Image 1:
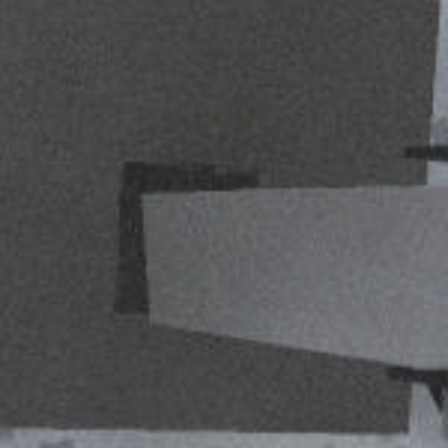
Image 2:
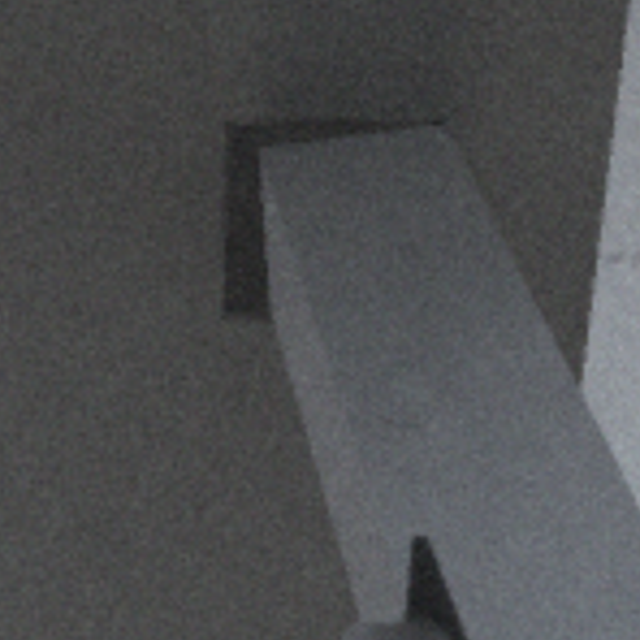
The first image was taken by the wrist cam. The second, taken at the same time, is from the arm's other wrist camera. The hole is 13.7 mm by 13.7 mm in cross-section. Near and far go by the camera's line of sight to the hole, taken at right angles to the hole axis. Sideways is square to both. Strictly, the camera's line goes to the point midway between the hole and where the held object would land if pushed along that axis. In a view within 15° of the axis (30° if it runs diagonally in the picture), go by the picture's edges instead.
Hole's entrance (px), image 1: [192, 240]
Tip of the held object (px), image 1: [206, 255]
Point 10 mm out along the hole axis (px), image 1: [234, 243]
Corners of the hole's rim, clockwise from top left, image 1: [127, 160], [262, 174], [253, 315], [118, 307]
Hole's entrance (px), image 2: [329, 221]
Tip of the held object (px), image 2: [355, 220]
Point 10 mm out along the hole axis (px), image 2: [355, 282]
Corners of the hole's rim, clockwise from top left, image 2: [232, 126], [440, 122], [423, 312], [223, 316]
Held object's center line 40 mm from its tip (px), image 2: [478, 533]
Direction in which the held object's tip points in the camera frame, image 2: [0.00, -0.49, 0.87]
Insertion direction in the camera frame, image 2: [-0.02, -0.47, 0.88]
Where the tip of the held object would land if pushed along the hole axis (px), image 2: [351, 209]
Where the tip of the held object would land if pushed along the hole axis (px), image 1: [199, 254]
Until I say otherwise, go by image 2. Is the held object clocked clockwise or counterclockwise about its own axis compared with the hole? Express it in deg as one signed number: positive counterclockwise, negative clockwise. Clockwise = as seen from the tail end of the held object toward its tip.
7
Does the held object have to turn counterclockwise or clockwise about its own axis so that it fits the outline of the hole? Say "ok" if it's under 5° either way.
Clockwise
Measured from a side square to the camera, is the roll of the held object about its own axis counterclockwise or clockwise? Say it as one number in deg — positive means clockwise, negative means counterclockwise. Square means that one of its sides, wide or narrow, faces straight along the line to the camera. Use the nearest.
16
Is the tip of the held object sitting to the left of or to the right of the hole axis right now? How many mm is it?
Right, 1.6 mm
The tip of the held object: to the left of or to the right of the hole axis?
Right
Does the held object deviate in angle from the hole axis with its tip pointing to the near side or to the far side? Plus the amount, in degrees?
Near side, 1°
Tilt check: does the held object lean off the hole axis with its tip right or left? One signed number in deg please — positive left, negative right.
-1
